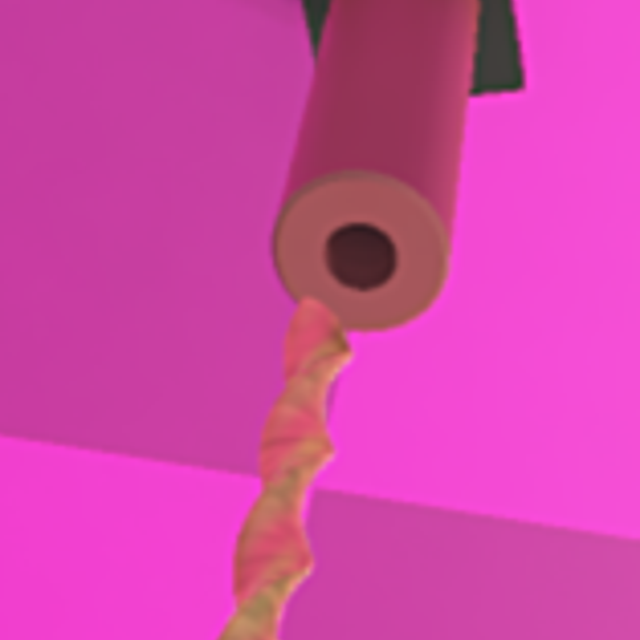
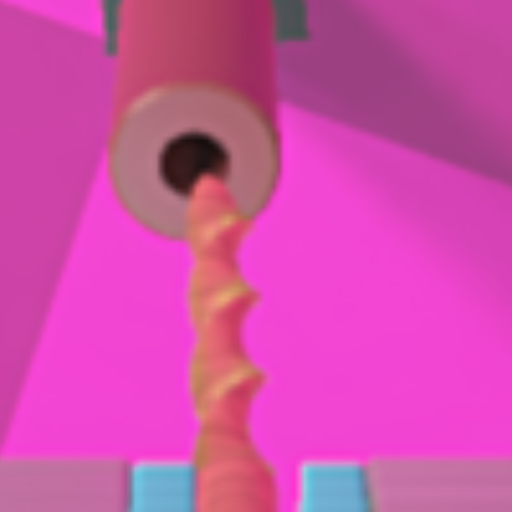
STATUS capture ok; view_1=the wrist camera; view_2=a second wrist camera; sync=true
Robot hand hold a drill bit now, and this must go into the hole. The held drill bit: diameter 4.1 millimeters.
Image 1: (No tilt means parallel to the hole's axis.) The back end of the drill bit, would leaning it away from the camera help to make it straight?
No
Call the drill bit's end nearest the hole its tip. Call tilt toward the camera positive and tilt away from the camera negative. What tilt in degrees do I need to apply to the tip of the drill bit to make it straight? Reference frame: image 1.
-1.9°
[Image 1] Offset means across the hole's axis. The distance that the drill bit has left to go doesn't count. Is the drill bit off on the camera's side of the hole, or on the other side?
the other side
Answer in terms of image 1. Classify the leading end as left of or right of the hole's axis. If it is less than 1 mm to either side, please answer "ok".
left
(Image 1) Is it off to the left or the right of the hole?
left
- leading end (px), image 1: (324, 325)
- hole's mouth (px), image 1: (360, 257)
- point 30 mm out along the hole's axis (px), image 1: (311, 530)
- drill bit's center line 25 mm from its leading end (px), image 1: (268, 580)
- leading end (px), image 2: (220, 204)
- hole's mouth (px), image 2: (194, 165)
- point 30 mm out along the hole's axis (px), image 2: (190, 390)
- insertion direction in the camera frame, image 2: [0.00, -0.32, 0.95]
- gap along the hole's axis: 7.4 mm
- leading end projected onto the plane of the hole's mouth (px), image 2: (219, 156)
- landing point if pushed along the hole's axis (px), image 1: (335, 266)
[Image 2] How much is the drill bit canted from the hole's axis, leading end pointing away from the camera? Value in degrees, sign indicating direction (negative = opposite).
1.7
